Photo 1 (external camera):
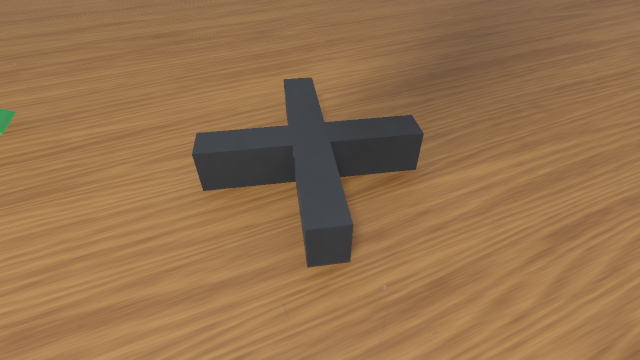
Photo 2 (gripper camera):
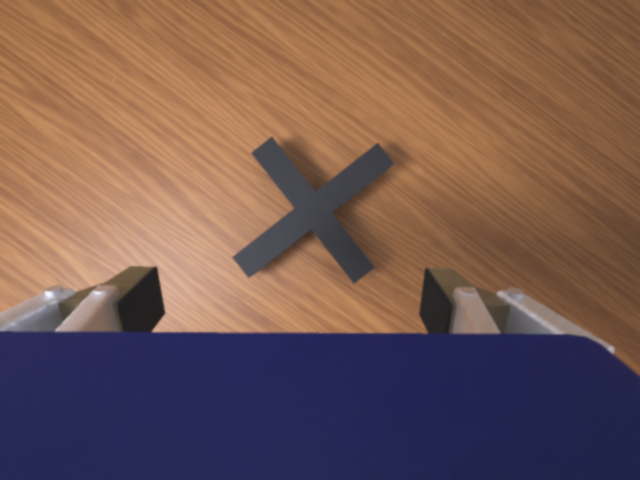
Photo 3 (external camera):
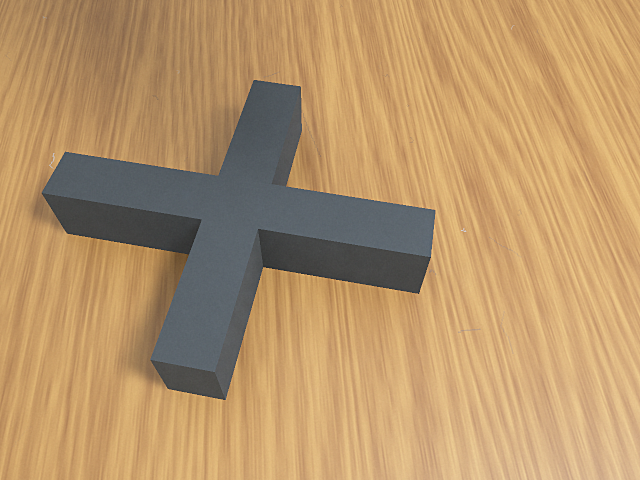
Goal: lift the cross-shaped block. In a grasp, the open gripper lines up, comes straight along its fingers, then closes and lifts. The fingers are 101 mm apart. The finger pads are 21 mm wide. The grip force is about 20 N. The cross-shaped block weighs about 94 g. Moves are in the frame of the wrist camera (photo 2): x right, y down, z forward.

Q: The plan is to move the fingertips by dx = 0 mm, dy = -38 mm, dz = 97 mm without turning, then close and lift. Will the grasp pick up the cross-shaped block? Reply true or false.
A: false

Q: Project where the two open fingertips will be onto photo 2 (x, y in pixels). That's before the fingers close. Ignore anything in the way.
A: (228, 212) and (379, 213)

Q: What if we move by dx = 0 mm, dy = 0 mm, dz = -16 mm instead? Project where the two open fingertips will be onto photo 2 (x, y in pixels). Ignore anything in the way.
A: (139, 297) and (435, 299)

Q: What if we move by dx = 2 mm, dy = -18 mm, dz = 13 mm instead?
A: (180, 243) and (418, 245)

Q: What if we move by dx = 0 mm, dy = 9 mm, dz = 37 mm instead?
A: (195, 298) and (399, 299)
